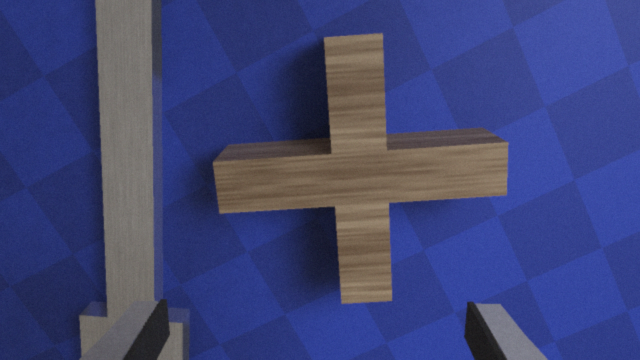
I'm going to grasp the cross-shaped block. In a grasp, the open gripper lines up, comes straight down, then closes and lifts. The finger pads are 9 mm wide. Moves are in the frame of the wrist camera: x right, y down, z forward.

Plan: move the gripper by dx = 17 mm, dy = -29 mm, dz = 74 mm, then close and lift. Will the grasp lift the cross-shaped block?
No

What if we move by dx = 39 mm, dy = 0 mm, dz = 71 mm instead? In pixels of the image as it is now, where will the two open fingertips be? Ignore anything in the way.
(338, 262) and (518, 263)

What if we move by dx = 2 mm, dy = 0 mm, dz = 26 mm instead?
(206, 290) and (444, 291)
